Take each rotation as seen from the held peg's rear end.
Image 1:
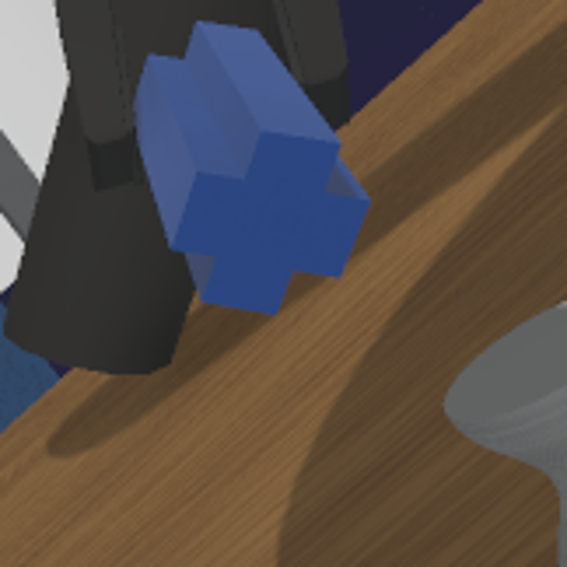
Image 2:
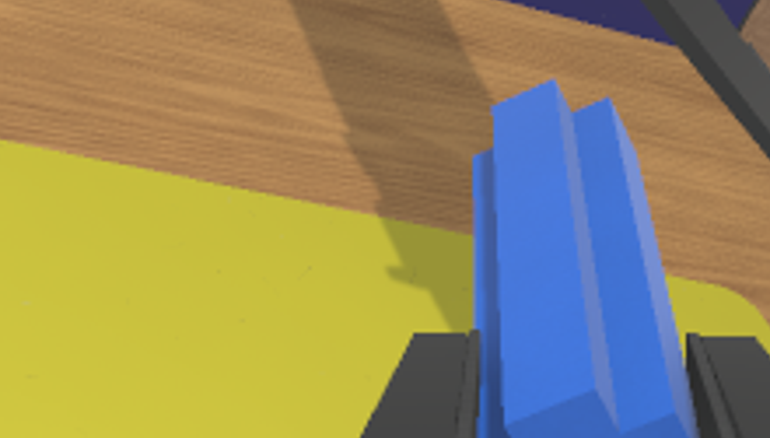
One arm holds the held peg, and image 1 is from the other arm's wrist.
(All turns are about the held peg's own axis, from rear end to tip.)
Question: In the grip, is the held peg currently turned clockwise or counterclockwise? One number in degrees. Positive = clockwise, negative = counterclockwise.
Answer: -25
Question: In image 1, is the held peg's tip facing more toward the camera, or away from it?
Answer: toward
